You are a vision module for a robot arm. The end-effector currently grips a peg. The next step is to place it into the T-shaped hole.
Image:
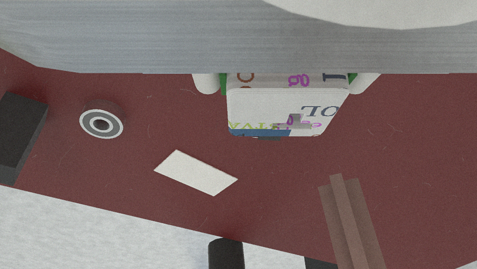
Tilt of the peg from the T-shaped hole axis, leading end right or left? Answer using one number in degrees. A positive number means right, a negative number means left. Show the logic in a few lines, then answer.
Leading end at (337, 180)
20 mm back along its center line: (352, 235)
If it were straight, that would be at (342, 237)
The difference has a component of 9.7 px right
At about 3.04 px/mm, that's 9.7 / 3.04 = 3.2 mm
Its back end leans asin(3.2 / 20) = 9° that way, so its leading end points left
=> -9

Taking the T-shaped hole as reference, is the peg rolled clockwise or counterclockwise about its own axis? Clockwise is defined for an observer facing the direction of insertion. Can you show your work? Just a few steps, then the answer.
Across its leading end, its midline runs from (316, 185) to (357, 175)
Matched to the T-shaped hole, that would run from (317, 183) to (356, 178)
So it's rolled about 19° counterclockwise
=> Counterclockwise

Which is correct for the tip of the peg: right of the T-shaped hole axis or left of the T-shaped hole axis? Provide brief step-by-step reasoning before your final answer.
Leading end at (337, 180), T-shaped hole at (293, 122)
Gap along the axis ≈ 23.2 mm
Pushed straight in, it lands at (331, 121)
Its miss has a component of 37.0 px right
Scale that way ≈ 2.63 px/mm
Offset = 37.0 / 2.63 = 14.1 mm
=> Right

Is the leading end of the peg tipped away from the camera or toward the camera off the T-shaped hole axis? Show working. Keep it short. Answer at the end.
If it were straight, the peg would be seen about 78° from end-on
It's seen about 72° from end-on
Its back end leans 78 - 72 = 6° toward the camera, so its leading end points away from the camera
=> Away

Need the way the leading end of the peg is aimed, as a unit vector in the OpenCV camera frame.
[-0.13, -0.87, 0.47]

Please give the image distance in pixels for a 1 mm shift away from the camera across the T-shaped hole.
1.0

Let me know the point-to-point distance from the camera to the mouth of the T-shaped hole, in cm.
13.7 cm
